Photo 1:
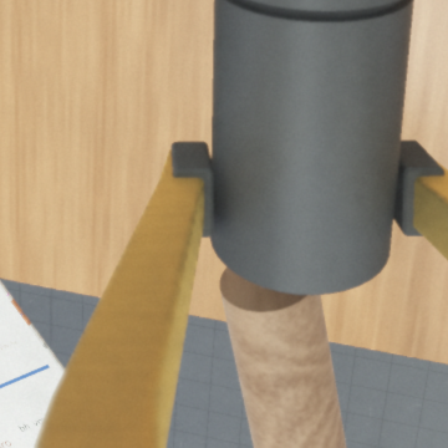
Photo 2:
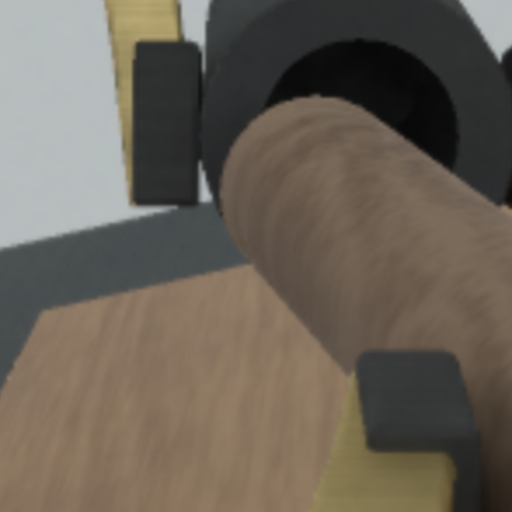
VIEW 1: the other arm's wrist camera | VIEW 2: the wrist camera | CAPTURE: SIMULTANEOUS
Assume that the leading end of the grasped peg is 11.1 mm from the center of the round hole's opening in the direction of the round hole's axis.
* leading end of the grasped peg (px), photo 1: (267, 278)
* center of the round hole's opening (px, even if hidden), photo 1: (298, 239)
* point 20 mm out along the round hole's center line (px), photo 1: (294, 327)
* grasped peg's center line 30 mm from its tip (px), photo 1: (290, 398)
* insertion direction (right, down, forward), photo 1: [-0.01, -0.93, -0.35]
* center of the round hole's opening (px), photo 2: (359, 138)
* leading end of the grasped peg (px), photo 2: (313, 190)
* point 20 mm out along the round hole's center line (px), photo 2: (369, 175)
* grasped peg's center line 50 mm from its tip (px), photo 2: (450, 316)
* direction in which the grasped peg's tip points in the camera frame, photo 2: [-0.19, -0.12, 0.97]
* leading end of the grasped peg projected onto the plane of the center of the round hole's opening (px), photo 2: (310, 169)
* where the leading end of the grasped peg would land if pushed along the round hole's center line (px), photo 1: (269, 229)
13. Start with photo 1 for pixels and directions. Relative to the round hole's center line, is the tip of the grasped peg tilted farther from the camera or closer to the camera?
closer
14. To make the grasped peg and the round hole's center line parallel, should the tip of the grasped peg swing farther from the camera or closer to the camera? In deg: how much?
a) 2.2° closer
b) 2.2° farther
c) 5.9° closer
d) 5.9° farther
b
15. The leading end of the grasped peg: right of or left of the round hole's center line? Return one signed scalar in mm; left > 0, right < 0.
5.4
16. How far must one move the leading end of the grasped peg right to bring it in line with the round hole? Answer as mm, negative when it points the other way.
5.4
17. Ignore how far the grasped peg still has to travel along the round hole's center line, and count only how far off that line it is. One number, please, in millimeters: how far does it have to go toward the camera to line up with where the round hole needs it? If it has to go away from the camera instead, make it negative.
+2.4 mm
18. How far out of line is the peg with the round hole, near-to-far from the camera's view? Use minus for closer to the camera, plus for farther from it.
+2.4 mm
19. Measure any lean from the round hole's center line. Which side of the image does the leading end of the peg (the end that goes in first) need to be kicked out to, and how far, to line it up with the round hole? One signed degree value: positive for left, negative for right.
-10.8°
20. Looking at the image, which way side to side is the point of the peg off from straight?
Left
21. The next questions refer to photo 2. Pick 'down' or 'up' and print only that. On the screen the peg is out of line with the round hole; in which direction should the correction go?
up
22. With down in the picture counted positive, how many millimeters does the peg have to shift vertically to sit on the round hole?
-3.2 mm
